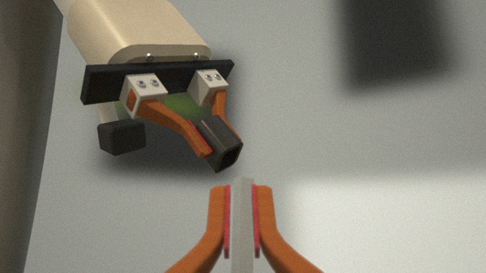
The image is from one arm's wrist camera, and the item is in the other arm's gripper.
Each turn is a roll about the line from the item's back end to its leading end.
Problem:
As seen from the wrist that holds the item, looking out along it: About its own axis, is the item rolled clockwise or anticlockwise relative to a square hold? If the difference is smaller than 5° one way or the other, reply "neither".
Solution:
Clockwise

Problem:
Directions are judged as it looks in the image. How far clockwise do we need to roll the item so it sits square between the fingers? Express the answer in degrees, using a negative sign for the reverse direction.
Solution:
14

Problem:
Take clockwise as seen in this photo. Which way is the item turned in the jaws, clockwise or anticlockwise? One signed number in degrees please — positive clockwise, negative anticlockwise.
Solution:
-14
